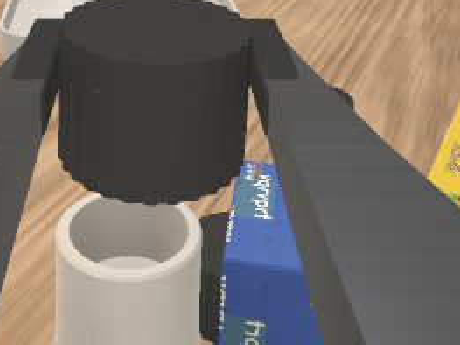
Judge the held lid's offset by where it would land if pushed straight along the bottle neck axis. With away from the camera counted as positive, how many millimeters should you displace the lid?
10.5 mm

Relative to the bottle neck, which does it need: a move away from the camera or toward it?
away

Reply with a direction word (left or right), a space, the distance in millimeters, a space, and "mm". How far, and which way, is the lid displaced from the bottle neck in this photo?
right 4.2 mm
